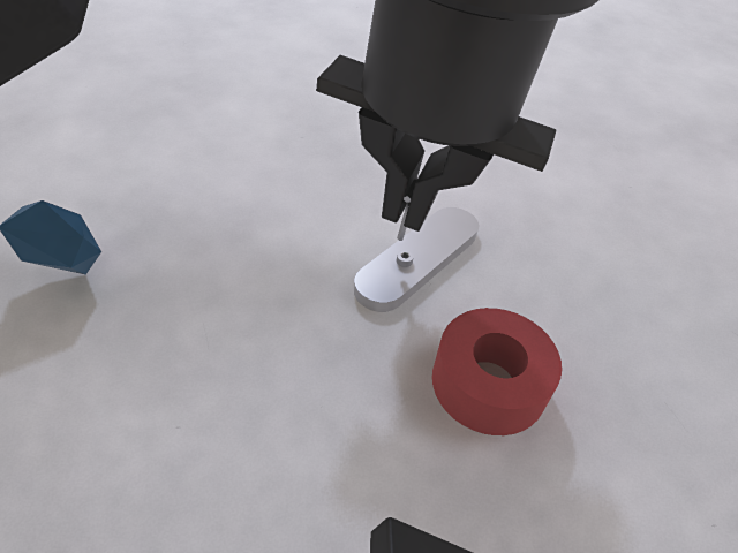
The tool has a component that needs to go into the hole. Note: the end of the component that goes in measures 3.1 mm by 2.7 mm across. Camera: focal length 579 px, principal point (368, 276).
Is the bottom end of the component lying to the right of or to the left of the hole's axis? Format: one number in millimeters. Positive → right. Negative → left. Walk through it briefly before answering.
Leading end at (400, 238), hole at (405, 255)
Gap along the axis ≈ 9.4 mm
Pushed straight in, it lands at (397, 253)
Its miss has a component of 7.7 px left
Scale that way ≈ 2.2 px/mm
Offset = 7.7 / 2.2 = 3.5 mm
=> -3.5
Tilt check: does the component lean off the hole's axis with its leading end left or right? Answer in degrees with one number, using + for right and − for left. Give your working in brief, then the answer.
Leading end at (400, 238)
10 mm back along its center line: (404, 222)
If it were straight, that would be at (402, 222)
The difference has a component of 2.1 px right
At about 2.32 px/mm, that's 2.1 / 2.32 = 0.9 mm
Its top leans asin(0.9 / 10) = 5° that way, so its leading end points left
=> -5
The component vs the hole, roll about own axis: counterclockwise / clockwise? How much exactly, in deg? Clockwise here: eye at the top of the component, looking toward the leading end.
Can't tell exactly from this view: somewhere between 15° clockwise and 41° counterclockwise. A closer look or another angle would help.
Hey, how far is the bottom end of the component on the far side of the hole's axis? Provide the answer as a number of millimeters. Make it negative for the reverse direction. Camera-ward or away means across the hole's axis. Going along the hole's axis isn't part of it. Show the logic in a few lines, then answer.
Leading end at (400, 238), hole at (405, 255)
Gap along the axis ≈ 9.4 mm
Pushed straight in, it lands at (397, 253)
Its miss has a component of 0.5 px to the far side
Scale that way ≈ 1.53 px/mm
Offset = 0.5 / 1.53 = 0.3 mm
=> +0.3
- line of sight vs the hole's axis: 46°
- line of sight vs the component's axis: 47°
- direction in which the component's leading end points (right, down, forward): [-0.16, 0.66, 0.74]
